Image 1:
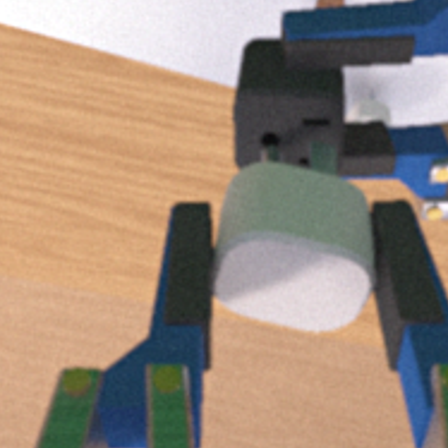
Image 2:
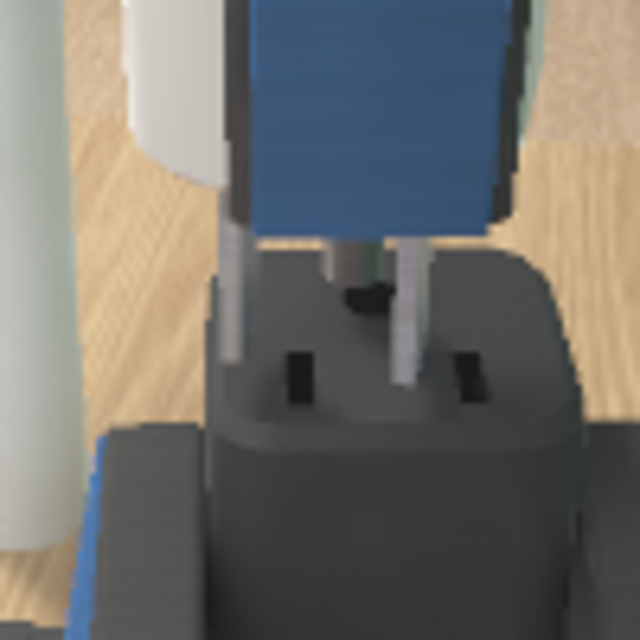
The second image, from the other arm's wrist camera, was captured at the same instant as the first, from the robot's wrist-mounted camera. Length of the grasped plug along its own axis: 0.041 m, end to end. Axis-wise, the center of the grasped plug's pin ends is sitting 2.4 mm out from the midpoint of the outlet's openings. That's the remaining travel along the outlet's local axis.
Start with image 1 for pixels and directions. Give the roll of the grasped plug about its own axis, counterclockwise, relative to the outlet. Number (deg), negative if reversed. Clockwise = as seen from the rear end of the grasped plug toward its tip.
-14
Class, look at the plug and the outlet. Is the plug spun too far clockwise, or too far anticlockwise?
clockwise
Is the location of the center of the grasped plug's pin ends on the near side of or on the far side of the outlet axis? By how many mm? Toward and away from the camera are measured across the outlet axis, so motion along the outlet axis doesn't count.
far side, 3.3 mm
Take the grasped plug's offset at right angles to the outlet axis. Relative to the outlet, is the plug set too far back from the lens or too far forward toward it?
Too far back from the lens, 3.3 mm.
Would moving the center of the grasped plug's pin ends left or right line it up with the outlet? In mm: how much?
left, 0.4 mm
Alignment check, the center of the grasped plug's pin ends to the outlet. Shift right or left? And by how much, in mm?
left, 0.4 mm
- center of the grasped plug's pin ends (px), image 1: (294, 157)
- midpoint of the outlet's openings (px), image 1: (293, 141)
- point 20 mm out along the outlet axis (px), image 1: (291, 196)
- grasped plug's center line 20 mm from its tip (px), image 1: (293, 214)
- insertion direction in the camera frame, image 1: [0.13, -0.60, 0.79]
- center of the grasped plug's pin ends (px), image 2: (338, 316)
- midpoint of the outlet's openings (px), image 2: (380, 339)
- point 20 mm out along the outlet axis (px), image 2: (388, 106)
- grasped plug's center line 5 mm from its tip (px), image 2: (339, 260)
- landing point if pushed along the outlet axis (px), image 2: (337, 343)
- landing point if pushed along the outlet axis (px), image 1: (295, 151)
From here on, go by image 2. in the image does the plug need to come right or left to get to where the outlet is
right
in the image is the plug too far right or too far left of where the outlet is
too far left
